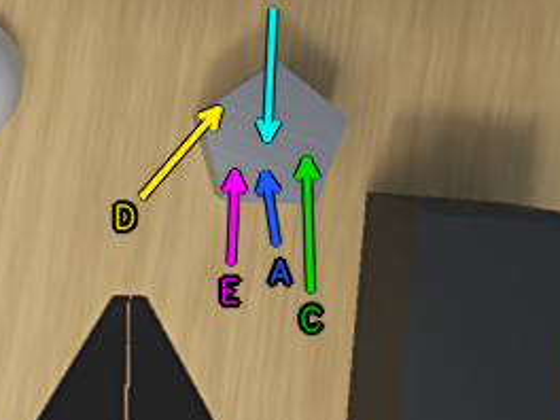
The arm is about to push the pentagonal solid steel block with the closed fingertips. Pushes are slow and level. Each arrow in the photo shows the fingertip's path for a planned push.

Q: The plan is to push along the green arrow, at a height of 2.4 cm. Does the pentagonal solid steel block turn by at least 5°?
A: Yes.
